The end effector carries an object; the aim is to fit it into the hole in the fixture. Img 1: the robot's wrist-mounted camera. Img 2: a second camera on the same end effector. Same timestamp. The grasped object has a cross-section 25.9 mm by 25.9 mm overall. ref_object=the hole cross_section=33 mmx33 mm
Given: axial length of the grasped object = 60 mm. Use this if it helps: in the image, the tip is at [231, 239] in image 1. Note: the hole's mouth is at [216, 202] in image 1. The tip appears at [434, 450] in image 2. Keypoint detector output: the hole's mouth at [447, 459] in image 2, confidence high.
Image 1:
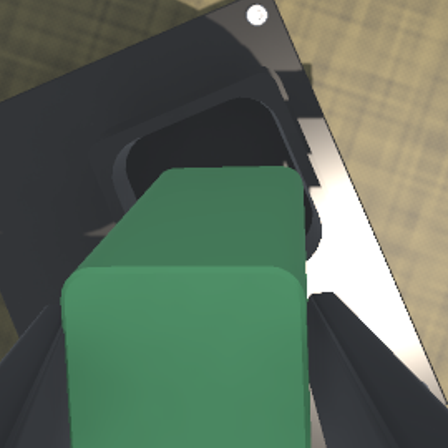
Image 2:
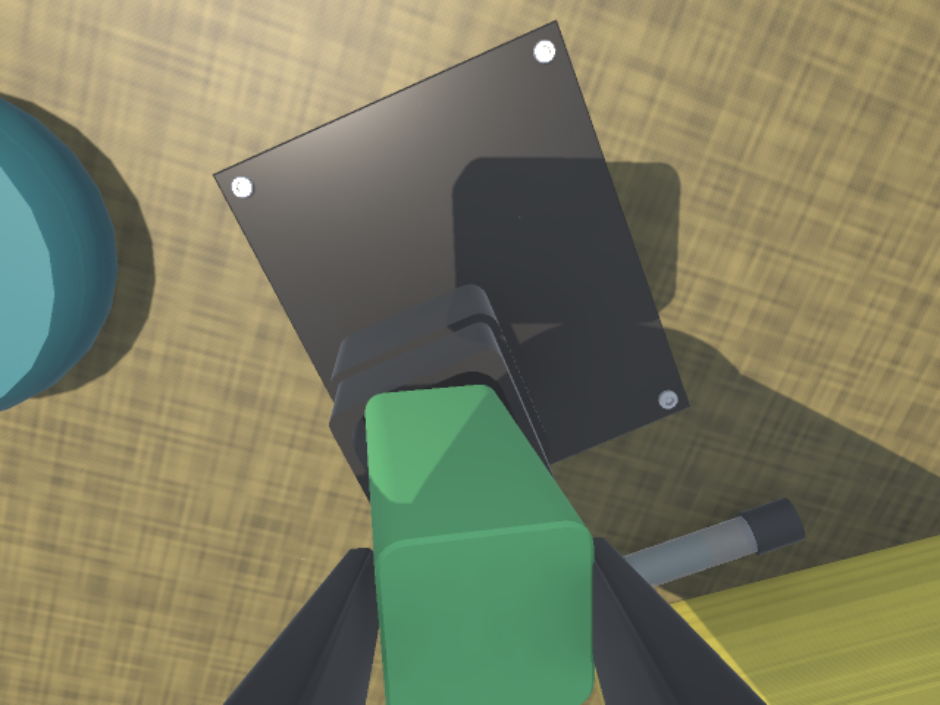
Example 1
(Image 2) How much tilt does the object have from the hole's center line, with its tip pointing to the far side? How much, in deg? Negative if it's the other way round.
5
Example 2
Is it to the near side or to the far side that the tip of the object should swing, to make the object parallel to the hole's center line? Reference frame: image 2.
near side
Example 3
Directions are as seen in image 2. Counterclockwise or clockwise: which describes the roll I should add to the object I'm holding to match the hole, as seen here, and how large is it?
Counterclockwise, 21°.
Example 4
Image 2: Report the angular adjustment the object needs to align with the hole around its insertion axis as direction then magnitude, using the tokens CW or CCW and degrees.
CCW 21
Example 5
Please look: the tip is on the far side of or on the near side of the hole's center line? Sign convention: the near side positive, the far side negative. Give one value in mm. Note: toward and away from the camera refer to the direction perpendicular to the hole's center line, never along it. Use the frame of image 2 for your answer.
5.7
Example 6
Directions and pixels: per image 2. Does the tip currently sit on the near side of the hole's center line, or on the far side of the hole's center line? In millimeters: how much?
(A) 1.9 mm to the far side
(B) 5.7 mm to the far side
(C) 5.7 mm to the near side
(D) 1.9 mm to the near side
C
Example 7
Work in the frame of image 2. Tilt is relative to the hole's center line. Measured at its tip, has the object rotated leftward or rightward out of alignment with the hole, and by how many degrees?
Leftward, 5°
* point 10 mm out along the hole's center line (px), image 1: [215, 209]
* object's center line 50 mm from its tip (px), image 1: [195, 351]
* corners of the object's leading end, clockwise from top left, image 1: [158, 171], [299, 168], [304, 307], [165, 307]
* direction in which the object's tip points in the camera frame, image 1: [0.14, -0.08, 0.99]
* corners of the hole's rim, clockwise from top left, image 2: [340, 424], [489, 360], [548, 492], [407, 550]
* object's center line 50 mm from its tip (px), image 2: [476, 586]
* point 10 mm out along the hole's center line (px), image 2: [449, 482]
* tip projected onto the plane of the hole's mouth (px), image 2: [433, 435]
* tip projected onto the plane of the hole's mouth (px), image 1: [231, 232]
